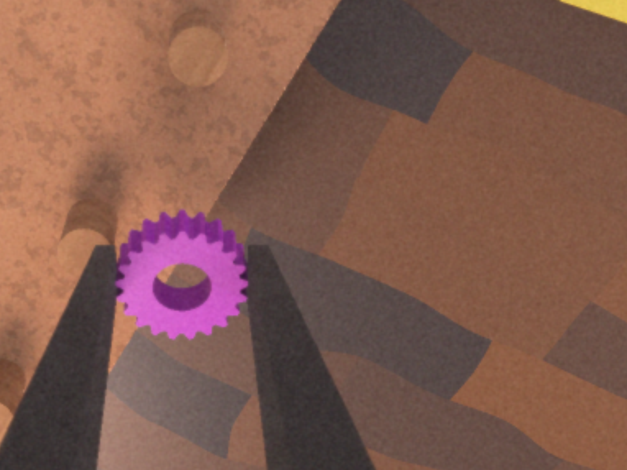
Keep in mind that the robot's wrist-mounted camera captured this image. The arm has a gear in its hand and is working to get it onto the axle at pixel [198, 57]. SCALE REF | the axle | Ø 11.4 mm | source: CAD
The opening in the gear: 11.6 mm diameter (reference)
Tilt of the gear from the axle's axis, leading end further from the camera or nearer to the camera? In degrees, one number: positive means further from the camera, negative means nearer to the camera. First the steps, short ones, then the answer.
Leading end at [181, 264]
10 mm back along its center line: [182, 294]
If it were straight, that would be at [181, 286]
The difference has a component of 8.7 px further from the camera
At about 4.66 px/mm, that's 8.7 / 4.66 = 1.9 mm
Its back end leans asin(1.9 / 10) = 11° that way, so its leading end points nearer to the camera
Answer: -11
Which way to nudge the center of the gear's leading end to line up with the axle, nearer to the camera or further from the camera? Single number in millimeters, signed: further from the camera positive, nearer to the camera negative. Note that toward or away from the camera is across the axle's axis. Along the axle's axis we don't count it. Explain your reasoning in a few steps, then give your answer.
Leading end at [181, 264], axle at [198, 57]
Gap along the axis ≈ 4.1 mm
Pushed straight on, it lands at [181, 256]
Its miss has a component of 198.6 px further from the camera
Scale that way ≈ 4.83 px/mm
Offset = 198.6 / 4.83 = 41.1 mm
Answer: -41.1
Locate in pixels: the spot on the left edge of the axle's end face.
[168, 57]
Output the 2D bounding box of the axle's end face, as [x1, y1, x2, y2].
[168, 27, 227, 86]
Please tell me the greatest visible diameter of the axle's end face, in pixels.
60
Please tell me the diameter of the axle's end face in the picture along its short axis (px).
59
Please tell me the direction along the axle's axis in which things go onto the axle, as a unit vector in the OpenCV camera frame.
[0.00, -0.41, 0.91]
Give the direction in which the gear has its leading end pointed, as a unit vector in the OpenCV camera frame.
[-0.01, -0.57, 0.82]
